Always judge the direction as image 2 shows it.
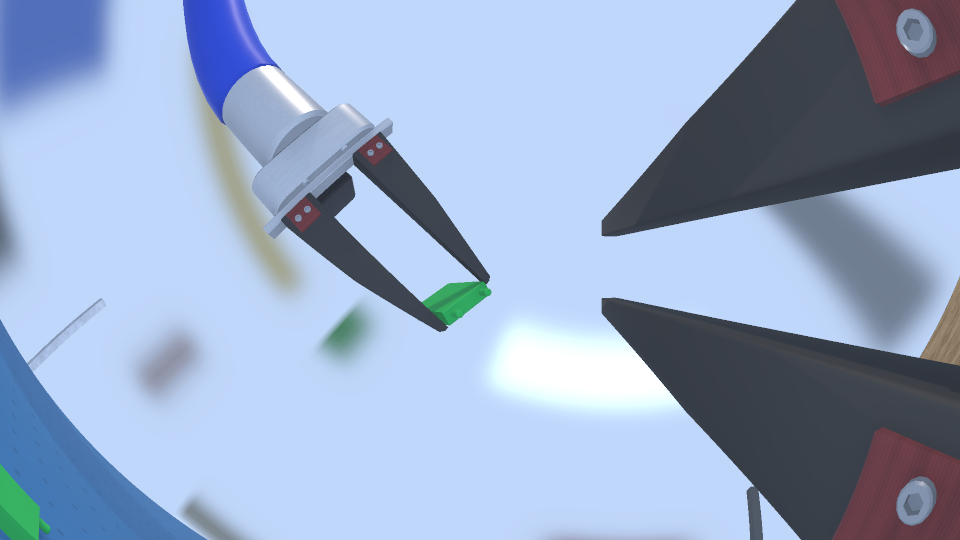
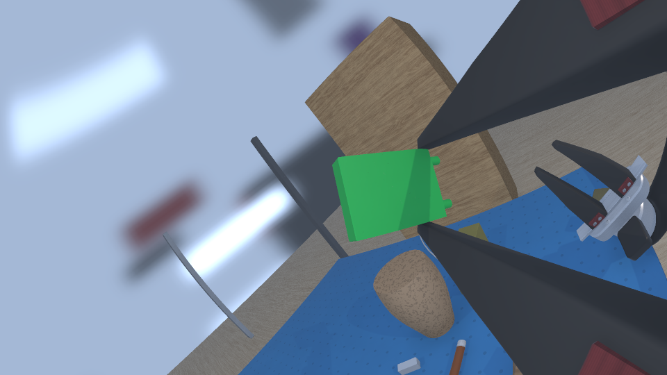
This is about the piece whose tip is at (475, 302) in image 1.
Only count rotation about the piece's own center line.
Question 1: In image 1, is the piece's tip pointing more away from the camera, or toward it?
Toward

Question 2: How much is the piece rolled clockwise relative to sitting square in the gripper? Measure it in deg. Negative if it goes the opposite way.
-14

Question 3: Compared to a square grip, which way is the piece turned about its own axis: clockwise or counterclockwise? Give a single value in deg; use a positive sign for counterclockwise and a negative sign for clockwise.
14
